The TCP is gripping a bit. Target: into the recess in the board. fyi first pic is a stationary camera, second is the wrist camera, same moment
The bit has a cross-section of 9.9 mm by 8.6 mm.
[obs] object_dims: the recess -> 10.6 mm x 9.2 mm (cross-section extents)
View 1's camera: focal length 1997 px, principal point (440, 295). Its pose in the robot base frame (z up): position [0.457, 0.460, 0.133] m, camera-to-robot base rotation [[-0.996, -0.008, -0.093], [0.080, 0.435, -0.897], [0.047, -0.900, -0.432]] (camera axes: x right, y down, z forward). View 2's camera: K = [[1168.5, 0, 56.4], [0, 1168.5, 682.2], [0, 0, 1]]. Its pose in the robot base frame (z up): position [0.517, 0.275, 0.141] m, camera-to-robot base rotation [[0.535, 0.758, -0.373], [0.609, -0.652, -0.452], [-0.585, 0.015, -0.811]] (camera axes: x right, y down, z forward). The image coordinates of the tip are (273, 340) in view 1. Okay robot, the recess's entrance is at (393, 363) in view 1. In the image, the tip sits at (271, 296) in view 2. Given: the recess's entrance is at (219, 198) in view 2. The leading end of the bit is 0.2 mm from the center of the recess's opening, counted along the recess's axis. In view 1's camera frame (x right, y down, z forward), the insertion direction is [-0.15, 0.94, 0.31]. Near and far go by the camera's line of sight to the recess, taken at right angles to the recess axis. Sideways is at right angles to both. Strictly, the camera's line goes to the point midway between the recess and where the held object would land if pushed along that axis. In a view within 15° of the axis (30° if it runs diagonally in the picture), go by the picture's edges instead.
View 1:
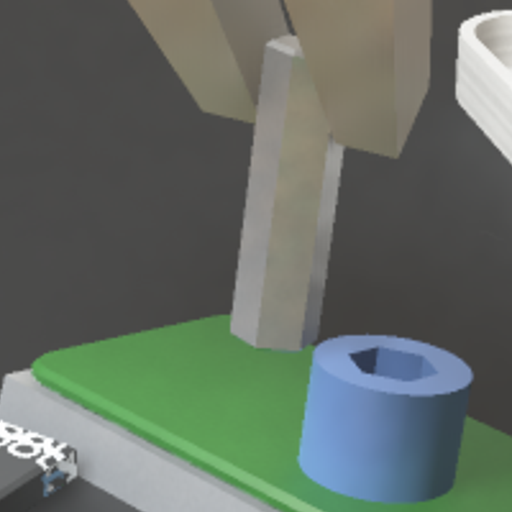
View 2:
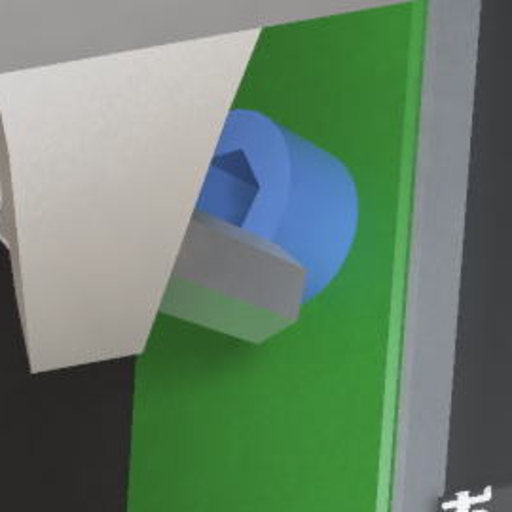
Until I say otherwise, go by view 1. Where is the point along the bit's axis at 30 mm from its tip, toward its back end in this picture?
(307, 80)
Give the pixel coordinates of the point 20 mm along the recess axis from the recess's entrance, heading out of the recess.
(420, 193)
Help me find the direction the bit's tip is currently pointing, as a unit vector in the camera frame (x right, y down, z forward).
[-0.15, 0.94, 0.31]
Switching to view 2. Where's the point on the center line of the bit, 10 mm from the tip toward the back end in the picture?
(210, 272)
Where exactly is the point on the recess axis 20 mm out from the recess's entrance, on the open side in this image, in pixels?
(90, 137)
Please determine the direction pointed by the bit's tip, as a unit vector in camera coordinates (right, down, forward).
[0.71, -0.01, 0.70]
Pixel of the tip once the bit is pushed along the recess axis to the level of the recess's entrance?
(272, 296)
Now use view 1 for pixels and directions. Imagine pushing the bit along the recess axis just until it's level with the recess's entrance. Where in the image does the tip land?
(272, 341)
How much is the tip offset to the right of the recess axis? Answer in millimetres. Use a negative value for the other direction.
-14
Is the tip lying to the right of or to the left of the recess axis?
left
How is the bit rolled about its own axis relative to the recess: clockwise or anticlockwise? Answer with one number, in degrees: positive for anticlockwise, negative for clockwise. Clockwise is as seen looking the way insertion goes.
20.2
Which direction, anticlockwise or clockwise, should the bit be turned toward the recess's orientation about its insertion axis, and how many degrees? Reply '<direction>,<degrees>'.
clockwise,20.2
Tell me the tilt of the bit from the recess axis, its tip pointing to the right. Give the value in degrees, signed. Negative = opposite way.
0.2
